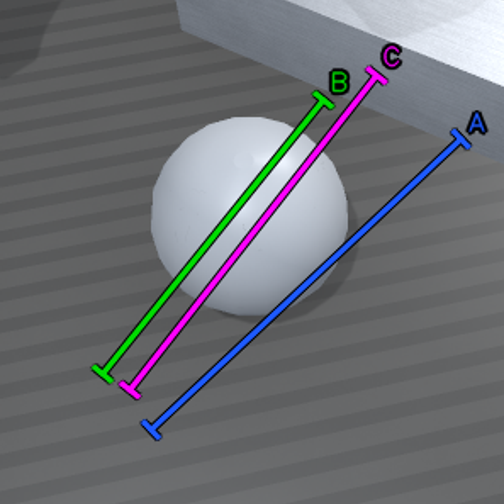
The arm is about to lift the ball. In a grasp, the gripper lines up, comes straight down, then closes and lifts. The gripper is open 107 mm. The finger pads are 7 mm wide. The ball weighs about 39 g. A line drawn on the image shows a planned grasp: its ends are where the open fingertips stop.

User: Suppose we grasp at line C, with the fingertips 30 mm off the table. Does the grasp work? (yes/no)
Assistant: yes
